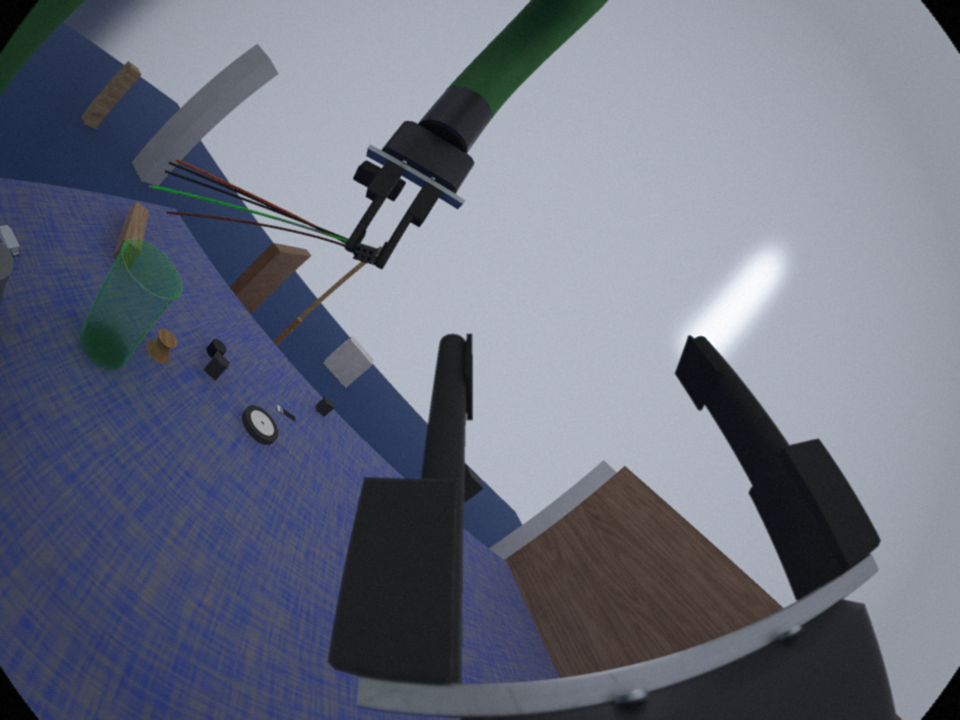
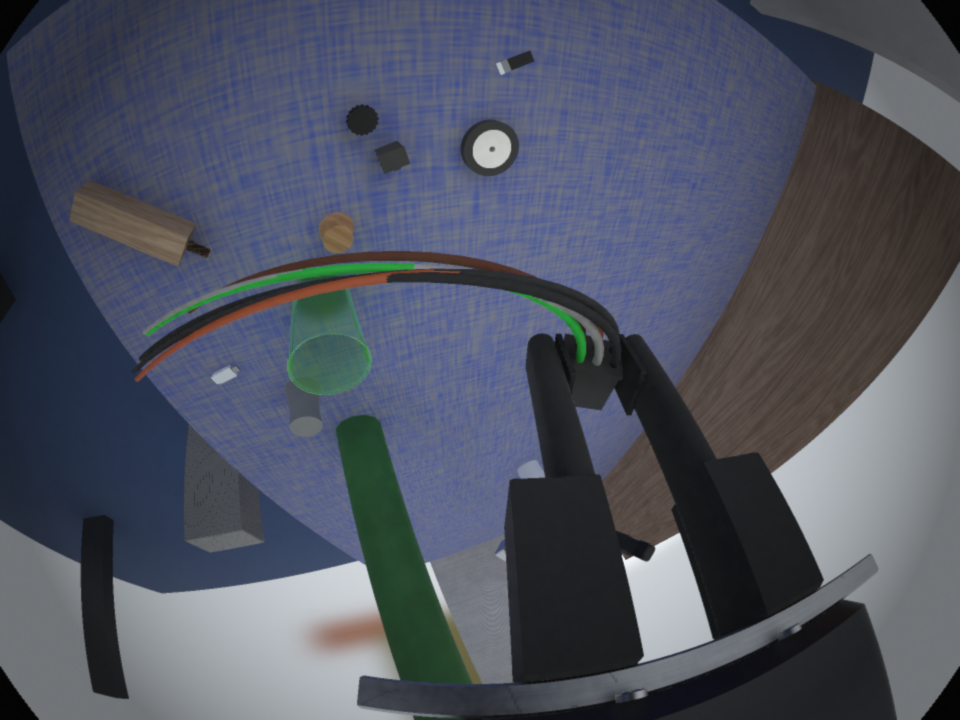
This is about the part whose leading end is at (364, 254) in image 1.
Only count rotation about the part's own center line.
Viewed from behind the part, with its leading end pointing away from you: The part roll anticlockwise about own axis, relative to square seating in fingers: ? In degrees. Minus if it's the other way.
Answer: -11
